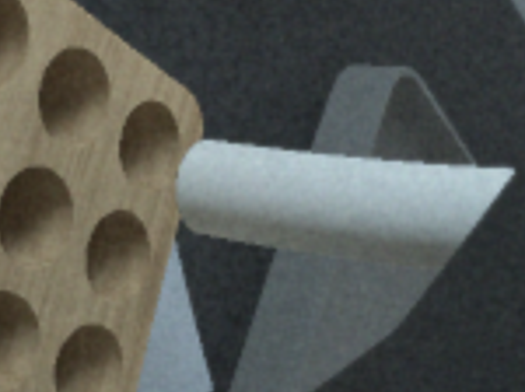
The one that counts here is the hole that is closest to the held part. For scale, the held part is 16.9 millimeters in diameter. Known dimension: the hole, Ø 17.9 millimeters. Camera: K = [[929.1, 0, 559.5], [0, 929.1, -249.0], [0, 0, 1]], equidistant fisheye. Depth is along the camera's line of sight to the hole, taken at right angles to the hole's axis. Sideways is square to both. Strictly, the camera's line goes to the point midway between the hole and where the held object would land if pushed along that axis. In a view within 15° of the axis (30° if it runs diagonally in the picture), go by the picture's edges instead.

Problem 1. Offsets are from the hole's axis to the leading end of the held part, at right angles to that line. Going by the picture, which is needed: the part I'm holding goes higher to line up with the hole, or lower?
higher
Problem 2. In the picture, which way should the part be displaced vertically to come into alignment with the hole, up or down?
Up
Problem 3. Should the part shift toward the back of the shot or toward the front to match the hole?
Toward the back
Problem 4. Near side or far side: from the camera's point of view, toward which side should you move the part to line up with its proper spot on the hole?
Far side
